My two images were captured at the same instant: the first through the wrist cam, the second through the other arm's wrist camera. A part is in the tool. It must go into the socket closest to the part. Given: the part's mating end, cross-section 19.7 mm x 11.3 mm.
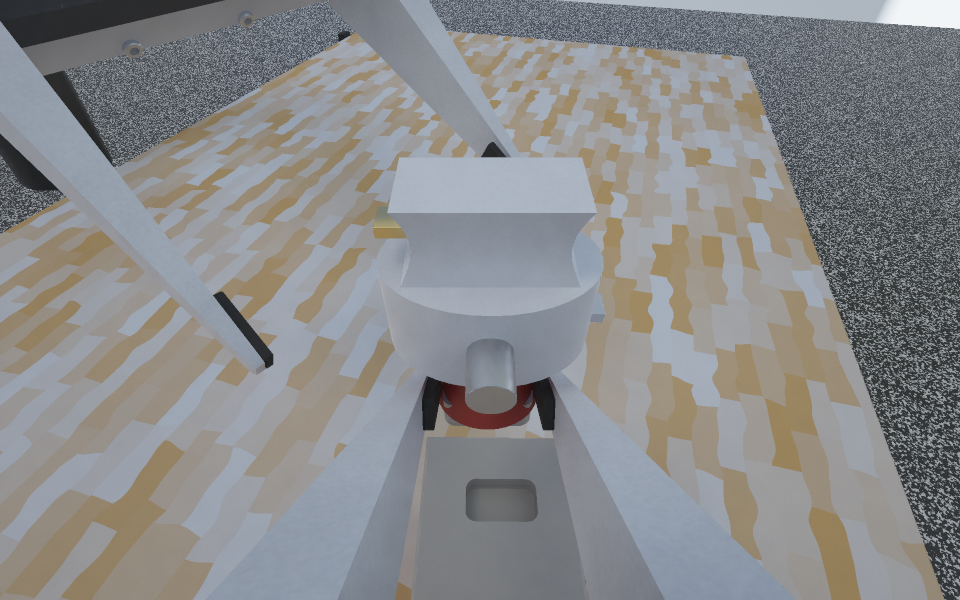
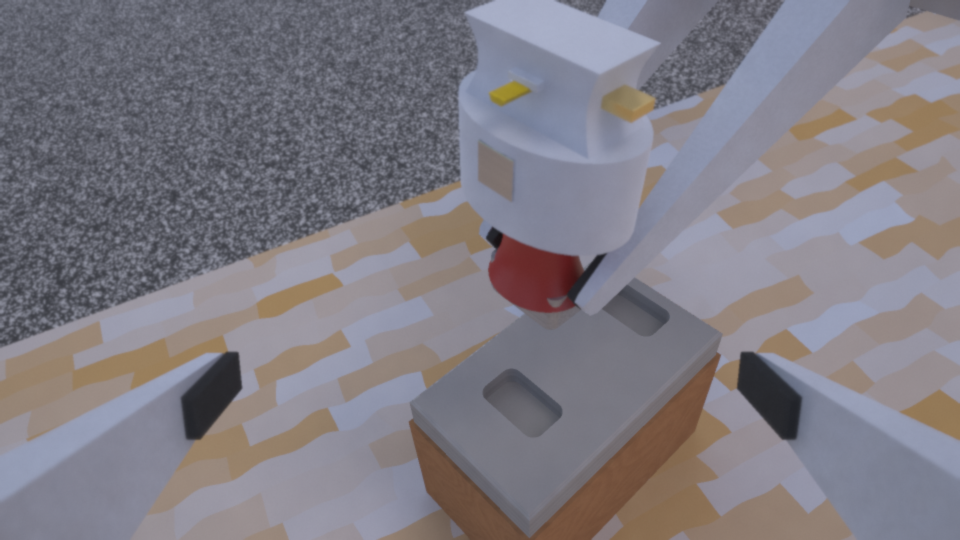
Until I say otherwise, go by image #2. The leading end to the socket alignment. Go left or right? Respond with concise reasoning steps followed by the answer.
Leading end at [535, 296], socket at [521, 401]
Gap along the axis ≈ 48.3 mm
Pushed straight in, it lands at [535, 413]
Its miss has a component of 13.1 px right
Scale that way ≈ 3.65 px/mm
Offset = 13.1 / 3.65 = 3.6 mm
So: left

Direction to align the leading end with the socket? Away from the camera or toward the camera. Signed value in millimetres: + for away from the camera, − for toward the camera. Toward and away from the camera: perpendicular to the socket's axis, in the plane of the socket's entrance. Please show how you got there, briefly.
Image #2: leading end at [535, 296], socket at [521, 401]
Image #1: leading end at [487, 405], socket at [501, 499]
Let g be the gap along the axis, d the offset away from image #2's camera, and s the offset to the right in image #2
s ≈ 3.6 mm
In image #2 it looks 22.7 mm out along the axis: 0.54 g + 0.84 d - 0.01 s = 22.7
In image #1 it looks 20.3 mm out along the axis: 0.43 g - 0.57 d - 0.7 s = 20.3
Solving: g = 48.0 mm, d = -3.8 mm
So: +3.8

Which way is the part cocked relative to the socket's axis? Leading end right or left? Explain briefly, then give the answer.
Leading end at [535, 296]
50 mm back along its center line: [553, 90]
If it were straight, that would be at [537, 97]
The difference has a component of 16.3 px right
At about 6.02 px/mm, that's 16.3 / 6.02 = 2.7 mm
Its upper end leans asin(2.7 / 50) = 3° that way, so its leading end points left
So: left

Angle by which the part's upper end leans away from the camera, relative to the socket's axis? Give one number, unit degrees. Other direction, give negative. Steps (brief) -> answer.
Leading end at [535, 296]
50 mm back along its center line: [553, 90]
If it were straight, that would be at [537, 97]
The difference has a component of 7.2 px away from the camera
At about 3.26 px/mm, that's 7.2 / 3.26 = 2.2 mm
Its upper end leans asin(2.2 / 50) = 3° that way, so its leading end points toward the camera
So: +3

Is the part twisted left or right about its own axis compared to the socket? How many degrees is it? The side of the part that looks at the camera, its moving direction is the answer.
0°

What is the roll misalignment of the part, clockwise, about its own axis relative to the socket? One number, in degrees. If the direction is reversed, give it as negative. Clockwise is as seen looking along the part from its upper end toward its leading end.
0

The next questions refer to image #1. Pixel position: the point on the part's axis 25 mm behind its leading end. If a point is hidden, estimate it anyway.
[488, 339]

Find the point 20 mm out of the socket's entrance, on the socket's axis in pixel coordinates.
[504, 466]

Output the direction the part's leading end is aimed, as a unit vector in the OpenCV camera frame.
[0.00, 0.68, 0.74]

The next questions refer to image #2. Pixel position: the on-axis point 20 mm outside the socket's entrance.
[521, 358]

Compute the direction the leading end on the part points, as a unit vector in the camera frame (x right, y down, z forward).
[0.00, 0.72, 0.70]

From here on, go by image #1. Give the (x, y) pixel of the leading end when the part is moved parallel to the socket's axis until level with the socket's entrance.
[484, 498]
